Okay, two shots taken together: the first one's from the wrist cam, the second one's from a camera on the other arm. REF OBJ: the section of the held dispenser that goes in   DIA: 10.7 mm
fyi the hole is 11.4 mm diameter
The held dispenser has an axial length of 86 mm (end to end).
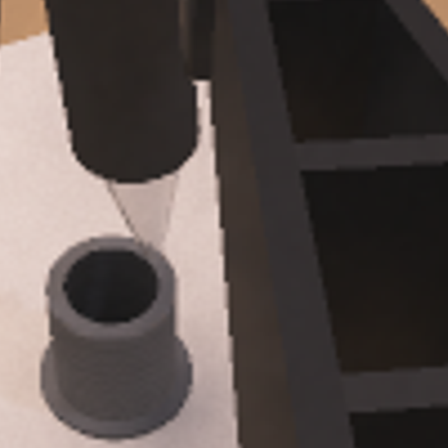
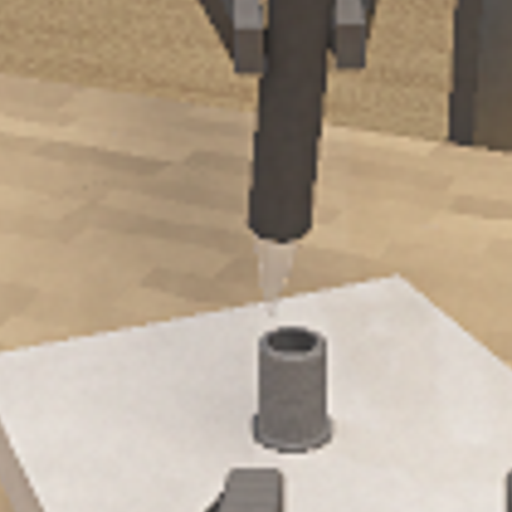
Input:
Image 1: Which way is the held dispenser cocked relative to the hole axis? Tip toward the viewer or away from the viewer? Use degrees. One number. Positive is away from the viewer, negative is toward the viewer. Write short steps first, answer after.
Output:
If it were straight, the held dispenser would be seen about 33° from end-on
It's seen about 37° from end-on
Its back end leans 37 - 33 = 4° away from the viewer, so its tip points toward the viewer
Answer: -4
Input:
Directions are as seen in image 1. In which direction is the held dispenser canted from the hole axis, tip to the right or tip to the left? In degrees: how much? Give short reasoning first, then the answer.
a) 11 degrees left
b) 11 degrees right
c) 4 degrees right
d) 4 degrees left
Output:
Tip at (153, 253)
30 mm back along its center line: (128, 88)
If it were straight, that would be at (150, 99)
The difference has a component of 21.8 px to the left
At about 9.68 px/mm, that's 21.8 / 9.68 = 2.3 mm
Its back end leans asin(2.3 / 30) = 4° that way, so its tip points to the right
Answer: c
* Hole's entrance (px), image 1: (111, 285)
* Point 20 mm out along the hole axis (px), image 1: (106, 193)
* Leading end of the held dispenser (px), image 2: (270, 314)
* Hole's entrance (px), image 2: (292, 341)
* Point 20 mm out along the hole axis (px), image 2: (293, 262)
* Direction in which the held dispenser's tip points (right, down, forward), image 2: [-0.12, 0.91, 0.40]
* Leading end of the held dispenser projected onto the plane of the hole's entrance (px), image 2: (270, 342)
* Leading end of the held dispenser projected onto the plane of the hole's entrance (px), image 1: (153, 284)
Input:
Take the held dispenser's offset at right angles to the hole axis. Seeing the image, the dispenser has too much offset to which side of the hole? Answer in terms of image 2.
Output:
The left
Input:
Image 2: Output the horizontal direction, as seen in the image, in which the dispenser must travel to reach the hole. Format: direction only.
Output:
right
